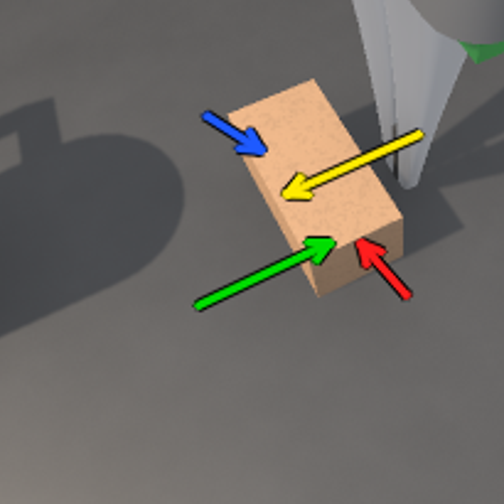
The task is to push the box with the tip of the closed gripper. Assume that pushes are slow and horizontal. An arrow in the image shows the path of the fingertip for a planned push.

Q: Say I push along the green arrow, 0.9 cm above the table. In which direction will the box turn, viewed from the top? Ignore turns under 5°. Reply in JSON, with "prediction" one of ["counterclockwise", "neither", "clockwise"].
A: {"prediction": "counterclockwise"}
